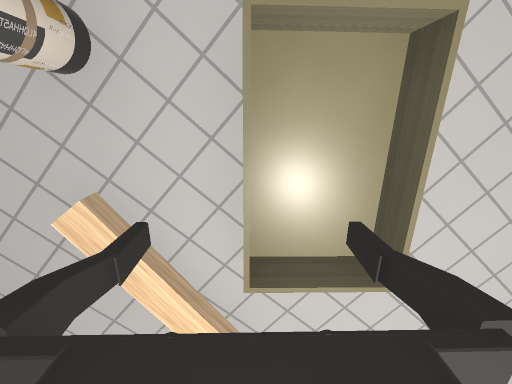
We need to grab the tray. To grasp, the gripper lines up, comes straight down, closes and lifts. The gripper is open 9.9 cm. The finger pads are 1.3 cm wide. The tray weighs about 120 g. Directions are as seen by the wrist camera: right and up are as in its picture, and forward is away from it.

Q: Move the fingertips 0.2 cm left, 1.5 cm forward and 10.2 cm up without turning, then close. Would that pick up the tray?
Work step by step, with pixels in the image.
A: Open fingertips: (158, 46) and (334, 49)
Their height above the table: 2.0 cm
Way in: clear.
The fingers overlap it by 2.0 cm from their tips.
Width at the pads: 0.3 cm
Once gripped, the pads press on it head-on.
Weight: about 120 g
Center of mass: (323, 163), 8.5 cm horizontally from the middle of where it's gripped
The pads can hold that.
Answer: Yes
